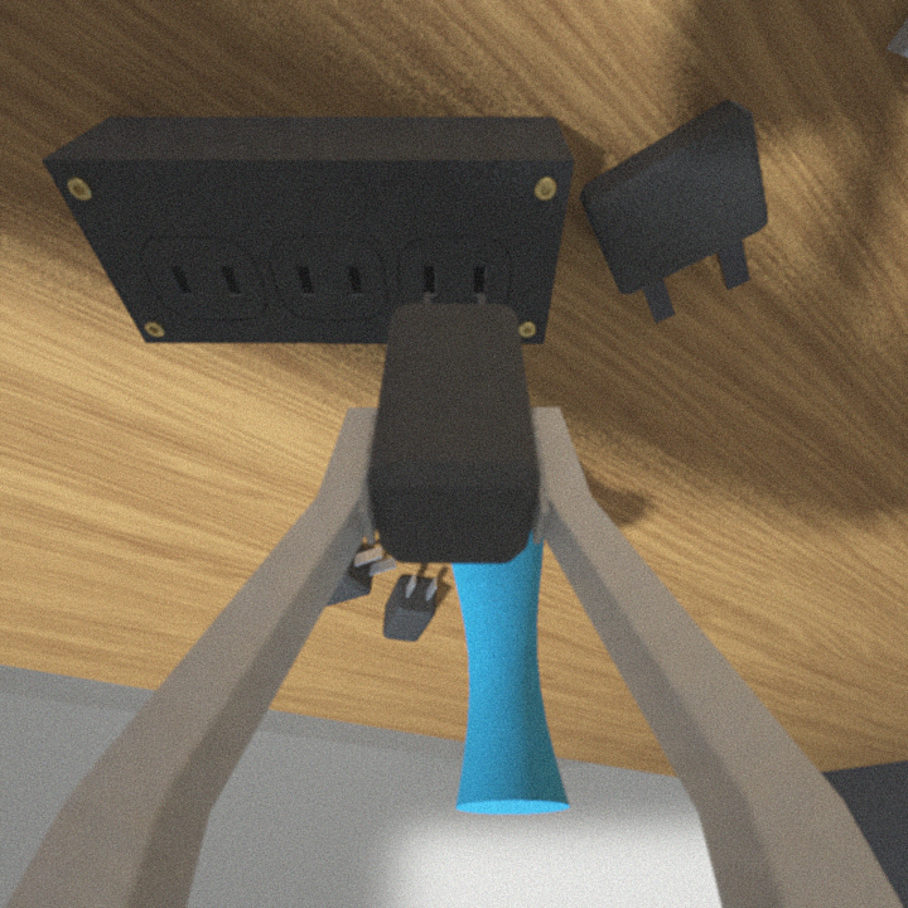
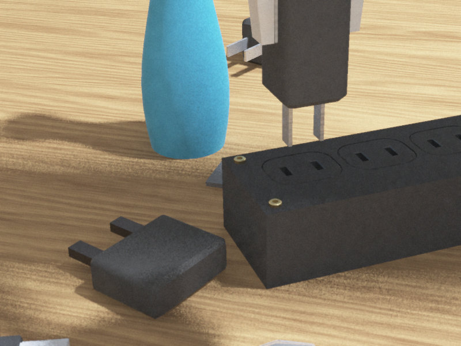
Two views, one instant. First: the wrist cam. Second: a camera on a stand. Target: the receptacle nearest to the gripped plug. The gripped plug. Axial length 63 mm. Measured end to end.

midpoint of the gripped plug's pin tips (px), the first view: (454, 304)
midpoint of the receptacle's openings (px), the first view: (454, 281)
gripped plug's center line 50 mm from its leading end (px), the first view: (454, 463)
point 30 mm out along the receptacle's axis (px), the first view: (454, 353)
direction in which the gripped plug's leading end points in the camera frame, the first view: [0.00, -0.75, 0.66]
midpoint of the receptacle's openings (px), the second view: (301, 167)
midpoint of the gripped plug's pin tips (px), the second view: (302, 141)
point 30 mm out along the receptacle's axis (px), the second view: (303, 94)
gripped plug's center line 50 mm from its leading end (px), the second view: (305, 11)
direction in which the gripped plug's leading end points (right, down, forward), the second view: [0.02, 0.88, 0.47]
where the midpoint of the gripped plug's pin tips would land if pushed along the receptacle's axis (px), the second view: (302, 168)
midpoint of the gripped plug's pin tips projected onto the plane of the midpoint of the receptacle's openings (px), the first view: (454, 279)
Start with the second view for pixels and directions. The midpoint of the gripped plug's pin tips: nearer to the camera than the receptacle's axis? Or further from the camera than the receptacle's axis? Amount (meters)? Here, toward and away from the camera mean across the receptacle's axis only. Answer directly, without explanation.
nearer, 0.0005 m
